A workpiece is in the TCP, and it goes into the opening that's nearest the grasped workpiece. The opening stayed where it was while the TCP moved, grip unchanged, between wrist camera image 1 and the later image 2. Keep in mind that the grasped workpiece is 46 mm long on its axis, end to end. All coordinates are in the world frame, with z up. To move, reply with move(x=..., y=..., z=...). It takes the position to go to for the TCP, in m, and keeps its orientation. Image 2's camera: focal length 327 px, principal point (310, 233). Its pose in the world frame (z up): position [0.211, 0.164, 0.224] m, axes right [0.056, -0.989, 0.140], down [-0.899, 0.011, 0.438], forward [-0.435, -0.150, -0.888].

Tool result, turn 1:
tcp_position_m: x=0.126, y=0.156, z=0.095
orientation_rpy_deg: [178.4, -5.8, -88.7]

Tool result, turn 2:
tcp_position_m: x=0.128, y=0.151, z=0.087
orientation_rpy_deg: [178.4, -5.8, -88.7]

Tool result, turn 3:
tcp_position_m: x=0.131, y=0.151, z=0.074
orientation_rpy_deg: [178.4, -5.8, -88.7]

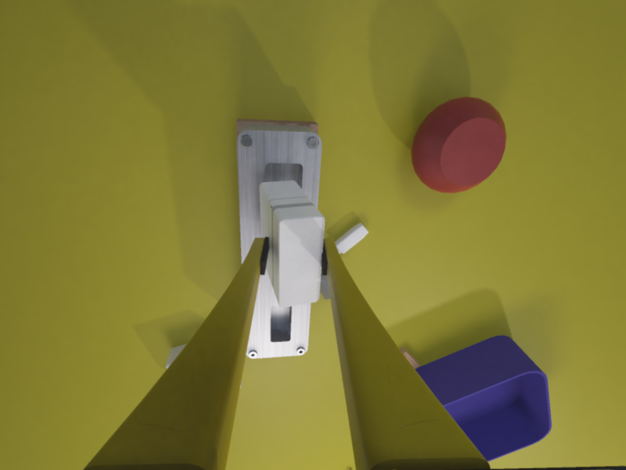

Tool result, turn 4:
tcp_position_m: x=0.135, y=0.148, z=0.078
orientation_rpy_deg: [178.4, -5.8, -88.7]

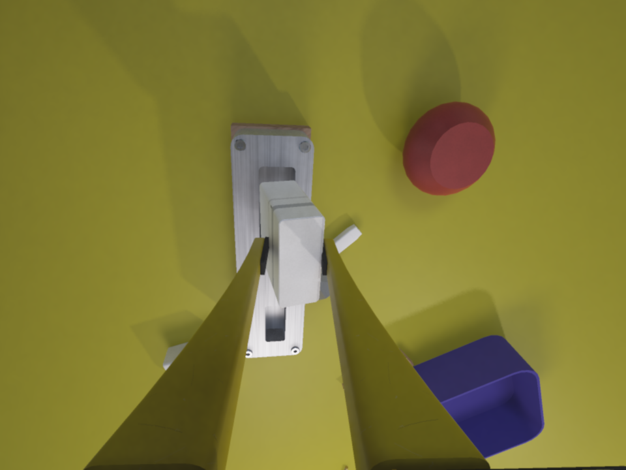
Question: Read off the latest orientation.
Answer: [178.4, -5.8, -88.7]
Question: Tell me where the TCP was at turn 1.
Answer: x=0.126, y=0.156, z=0.095
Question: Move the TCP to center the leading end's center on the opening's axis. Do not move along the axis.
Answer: move(x=0.138, y=0.148, z=0.078)
